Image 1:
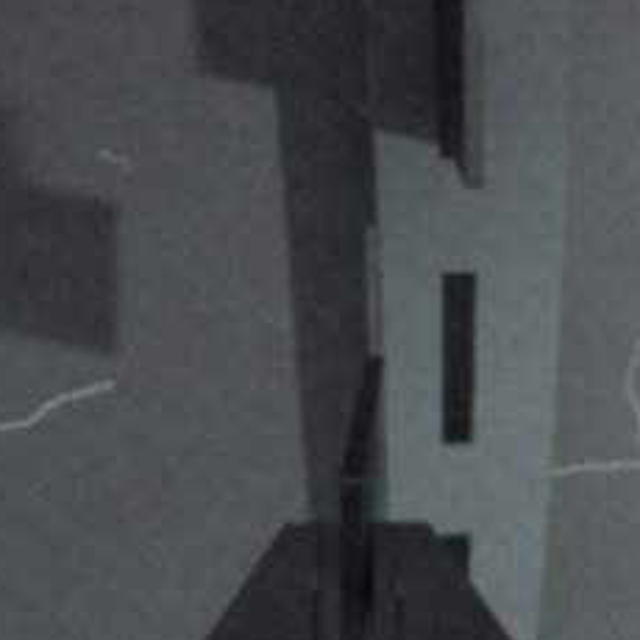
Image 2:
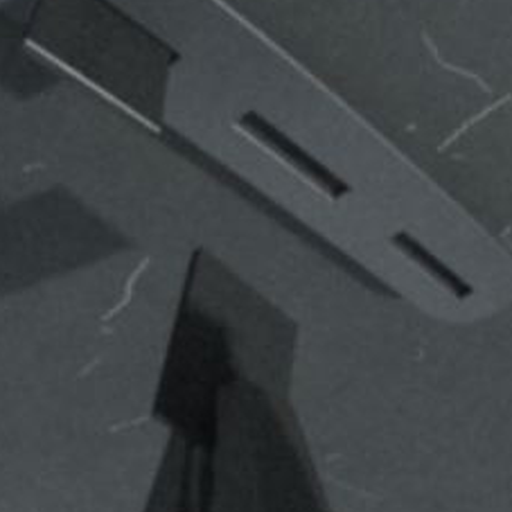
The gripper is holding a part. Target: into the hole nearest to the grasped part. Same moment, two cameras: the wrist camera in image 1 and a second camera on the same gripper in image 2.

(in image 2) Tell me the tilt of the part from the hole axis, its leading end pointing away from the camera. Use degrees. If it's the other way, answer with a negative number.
1
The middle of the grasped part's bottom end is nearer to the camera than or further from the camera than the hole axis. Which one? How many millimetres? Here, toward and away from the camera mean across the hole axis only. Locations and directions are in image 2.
further, 8.3 mm
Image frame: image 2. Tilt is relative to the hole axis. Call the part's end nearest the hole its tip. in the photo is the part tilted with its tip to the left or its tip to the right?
right
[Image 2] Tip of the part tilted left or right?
Right
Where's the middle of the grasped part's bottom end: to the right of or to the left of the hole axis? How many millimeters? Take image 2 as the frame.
left, 8.5 mm
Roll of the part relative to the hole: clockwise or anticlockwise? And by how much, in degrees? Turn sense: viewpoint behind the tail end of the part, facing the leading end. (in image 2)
clockwise, 2°
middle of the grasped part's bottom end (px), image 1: [375, 452]
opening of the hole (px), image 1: [457, 362]
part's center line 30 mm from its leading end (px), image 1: [353, 587]
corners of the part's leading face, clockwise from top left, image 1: [366, 355], [385, 356], [383, 540], [366, 540]
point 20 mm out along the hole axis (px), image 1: [472, 433]
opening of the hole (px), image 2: [294, 157]
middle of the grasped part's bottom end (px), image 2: [247, 288]
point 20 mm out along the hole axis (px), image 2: [298, 238]
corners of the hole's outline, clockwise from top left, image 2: [233, 124], [251, 110], [351, 189], [333, 200]
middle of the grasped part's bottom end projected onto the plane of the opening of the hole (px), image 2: [249, 191]
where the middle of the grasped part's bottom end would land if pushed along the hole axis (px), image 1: [371, 365]
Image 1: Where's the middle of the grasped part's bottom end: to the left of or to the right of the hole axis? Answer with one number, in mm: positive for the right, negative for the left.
-11.8
